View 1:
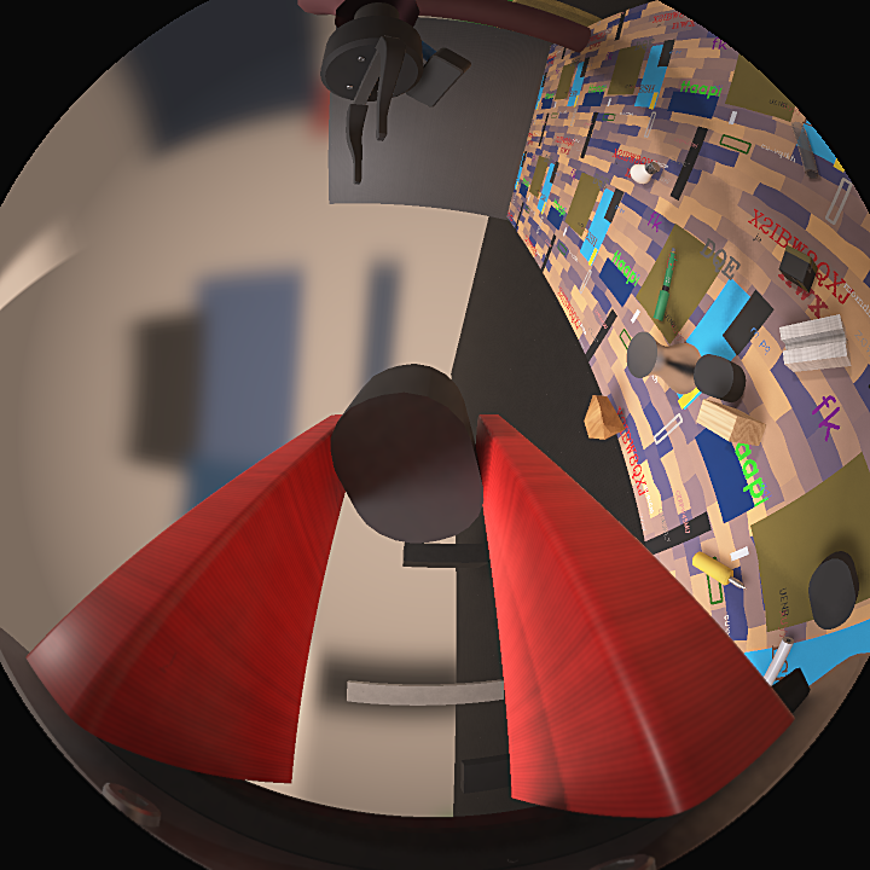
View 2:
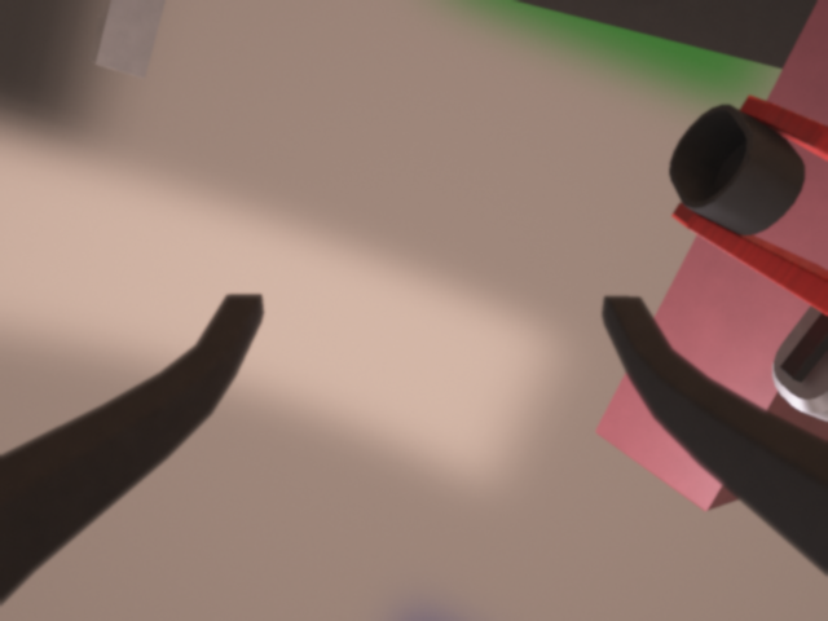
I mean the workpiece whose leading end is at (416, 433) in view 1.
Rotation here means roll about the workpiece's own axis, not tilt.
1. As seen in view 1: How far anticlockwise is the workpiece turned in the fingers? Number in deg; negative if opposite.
16
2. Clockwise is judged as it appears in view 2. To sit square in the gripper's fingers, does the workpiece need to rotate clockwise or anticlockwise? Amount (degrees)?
Anticlockwise, 16°
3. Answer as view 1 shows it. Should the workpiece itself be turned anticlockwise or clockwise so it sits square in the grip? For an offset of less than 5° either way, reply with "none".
Clockwise
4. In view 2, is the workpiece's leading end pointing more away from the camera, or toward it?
Toward
